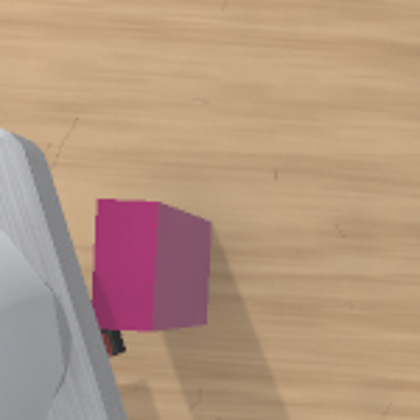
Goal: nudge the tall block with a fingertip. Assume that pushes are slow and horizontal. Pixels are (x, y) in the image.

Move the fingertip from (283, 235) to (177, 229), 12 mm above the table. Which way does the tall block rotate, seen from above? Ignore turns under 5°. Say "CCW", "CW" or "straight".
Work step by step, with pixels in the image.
In the image, it goes mostly left.
The center of mass is at (158, 269). Projected to the push's height, it's at (179, 271).
The push's line passes above the center of mass.
Pushing left, above the center of mass, turns it counterclockwise.
Answer: CCW
